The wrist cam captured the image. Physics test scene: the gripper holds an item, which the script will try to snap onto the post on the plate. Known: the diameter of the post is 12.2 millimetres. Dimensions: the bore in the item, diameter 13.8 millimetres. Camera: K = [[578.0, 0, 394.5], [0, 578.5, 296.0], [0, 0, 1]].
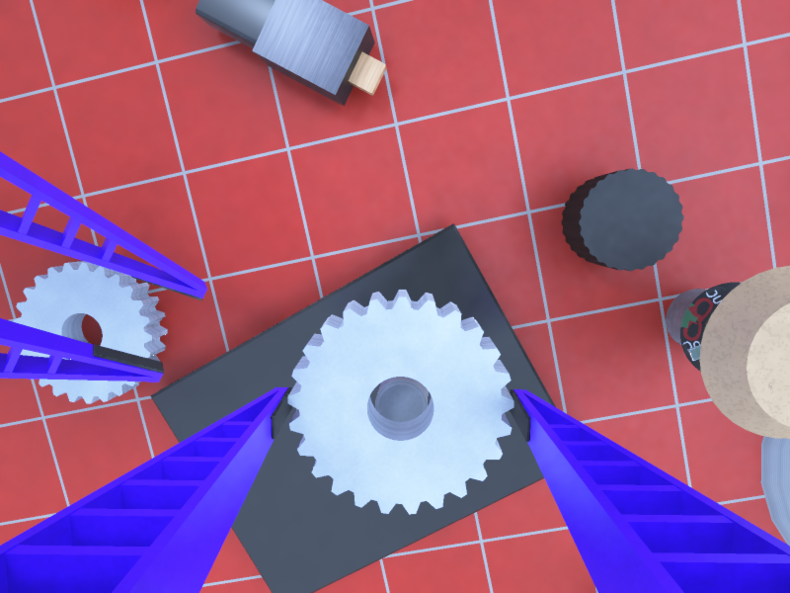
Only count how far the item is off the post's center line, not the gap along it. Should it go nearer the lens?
No
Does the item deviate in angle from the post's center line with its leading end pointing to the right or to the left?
Left
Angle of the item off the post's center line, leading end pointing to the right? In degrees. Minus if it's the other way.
-3
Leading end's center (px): [400, 392]
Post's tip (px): [400, 406]
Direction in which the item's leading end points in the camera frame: [0.01, -0.15, 0.99]
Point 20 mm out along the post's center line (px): [395, 439]
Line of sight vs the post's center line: 18°
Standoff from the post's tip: 3 mm
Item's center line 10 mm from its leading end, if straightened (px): [397, 406]
